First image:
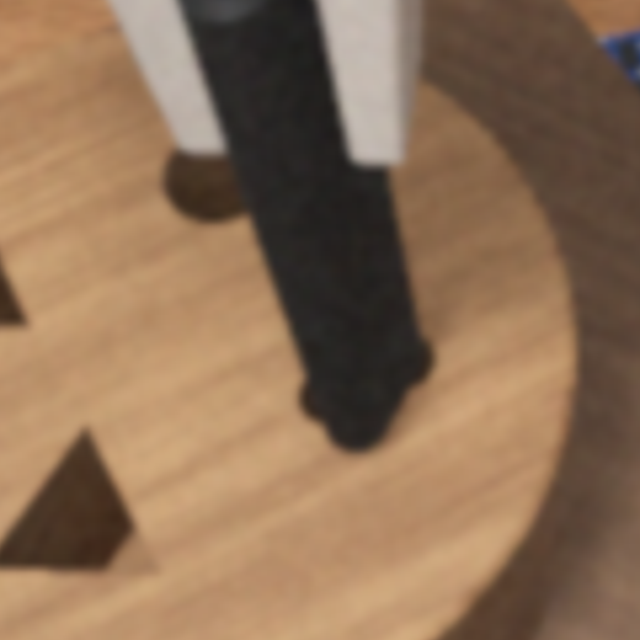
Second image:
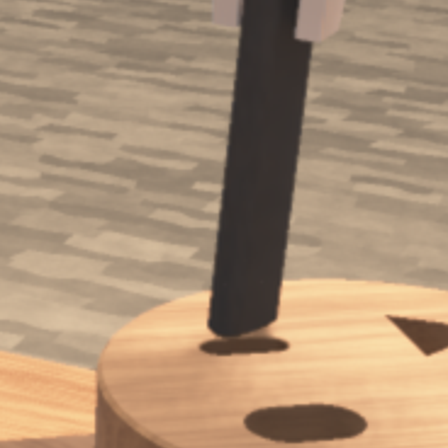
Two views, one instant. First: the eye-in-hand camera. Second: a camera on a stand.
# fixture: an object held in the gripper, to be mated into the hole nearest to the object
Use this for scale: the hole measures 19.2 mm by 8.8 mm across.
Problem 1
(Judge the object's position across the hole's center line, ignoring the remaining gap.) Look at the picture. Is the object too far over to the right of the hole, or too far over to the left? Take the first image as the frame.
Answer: right
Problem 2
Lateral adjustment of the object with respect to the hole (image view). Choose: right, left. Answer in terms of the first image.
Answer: Left
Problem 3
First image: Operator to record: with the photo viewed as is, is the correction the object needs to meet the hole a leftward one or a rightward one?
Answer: Leftward
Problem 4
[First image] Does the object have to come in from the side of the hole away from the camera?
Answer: No
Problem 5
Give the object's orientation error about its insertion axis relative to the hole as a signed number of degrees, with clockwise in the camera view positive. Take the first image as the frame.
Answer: -35°
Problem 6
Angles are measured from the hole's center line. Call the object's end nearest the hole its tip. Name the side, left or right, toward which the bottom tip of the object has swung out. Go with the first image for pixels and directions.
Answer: right
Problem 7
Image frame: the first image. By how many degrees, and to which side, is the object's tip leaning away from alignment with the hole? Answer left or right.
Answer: 3 degrees, right
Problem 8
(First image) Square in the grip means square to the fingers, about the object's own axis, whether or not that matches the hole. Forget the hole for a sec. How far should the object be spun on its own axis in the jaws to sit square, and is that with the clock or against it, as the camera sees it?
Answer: 19 degrees against the clock
